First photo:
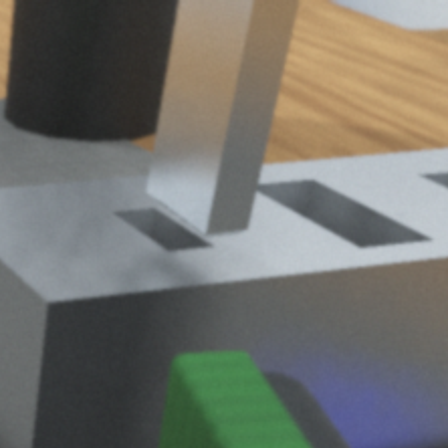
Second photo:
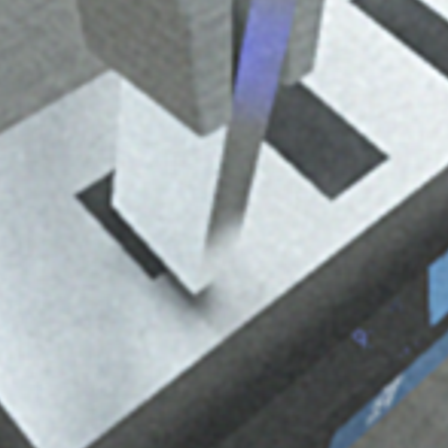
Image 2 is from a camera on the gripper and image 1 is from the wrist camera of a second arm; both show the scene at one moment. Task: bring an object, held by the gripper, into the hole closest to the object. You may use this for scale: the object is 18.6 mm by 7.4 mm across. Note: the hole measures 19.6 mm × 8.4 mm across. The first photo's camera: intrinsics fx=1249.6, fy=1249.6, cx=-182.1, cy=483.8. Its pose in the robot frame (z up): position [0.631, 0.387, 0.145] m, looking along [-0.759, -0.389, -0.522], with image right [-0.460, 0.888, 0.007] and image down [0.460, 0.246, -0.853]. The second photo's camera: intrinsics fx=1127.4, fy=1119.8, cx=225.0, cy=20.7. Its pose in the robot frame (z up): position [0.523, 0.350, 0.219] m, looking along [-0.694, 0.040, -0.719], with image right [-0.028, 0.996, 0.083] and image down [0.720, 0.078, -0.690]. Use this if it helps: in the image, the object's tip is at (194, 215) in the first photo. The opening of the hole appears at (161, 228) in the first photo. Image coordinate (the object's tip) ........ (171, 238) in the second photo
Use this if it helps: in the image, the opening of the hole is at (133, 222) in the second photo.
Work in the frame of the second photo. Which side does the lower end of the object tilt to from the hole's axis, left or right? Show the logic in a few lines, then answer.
Lower end at (171, 238)
20 mm back along its center line: (183, 161)
If it were straight, that would be at (178, 156)
The difference has a component of 4.8 px right
At about 7.45 px/mm, that's 4.8 / 7.45 = 0.6 mm
Its rear end leans asin(0.6 / 20) = 2° that way, so its lower end points left
=> left

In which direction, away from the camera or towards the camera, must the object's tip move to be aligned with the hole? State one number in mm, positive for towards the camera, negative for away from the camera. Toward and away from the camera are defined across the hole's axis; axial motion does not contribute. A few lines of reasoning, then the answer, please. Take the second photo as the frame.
The second photo: lower end at (171, 238), hole at (133, 222)
The first photo: lower end at (194, 215), hole at (161, 228)
Let g be the gap along the axis, d the offset away from the second photo's camera, and s the offset to the right in the second photo
s ≈ 5.9 mm
In the second photo it looks -2.1 mm out along the axis: 0.55 g + 0.83 d - 0.03 s = -2.1
In the first photo it looks 2.6 mm out along the axis: 0.95 g + 0.32 d - 0.06 s = 2.6
Solving: g = 5.0 mm, d = -5.6 mm
=> -5.6

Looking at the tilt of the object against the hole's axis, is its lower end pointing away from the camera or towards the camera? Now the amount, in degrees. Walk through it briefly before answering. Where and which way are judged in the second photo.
Lower end at (171, 238)
20 mm back along its center line: (183, 161)
If it were straight, that would be at (178, 156)
The difference has a component of 4.5 px towards the camera
At about 5.98 px/mm, that's 4.5 / 5.98 = 0.8 mm
Its rear end leans asin(0.8 / 20) = 2° that way, so its lower end points away from the camera
=> away, 2°
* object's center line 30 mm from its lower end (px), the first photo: (232, 22)
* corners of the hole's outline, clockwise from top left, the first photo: (111, 212), (154, 207), (215, 246), (168, 251)
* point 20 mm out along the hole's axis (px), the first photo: (180, 108)
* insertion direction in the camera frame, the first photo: [-0.01, 0.85, 0.52]
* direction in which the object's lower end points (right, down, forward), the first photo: [-0.02, 0.83, 0.56]
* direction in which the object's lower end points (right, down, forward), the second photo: [-0.11, 0.66, 0.74]
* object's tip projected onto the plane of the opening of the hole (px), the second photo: (169, 256)
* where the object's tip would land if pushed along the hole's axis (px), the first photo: (189, 245)
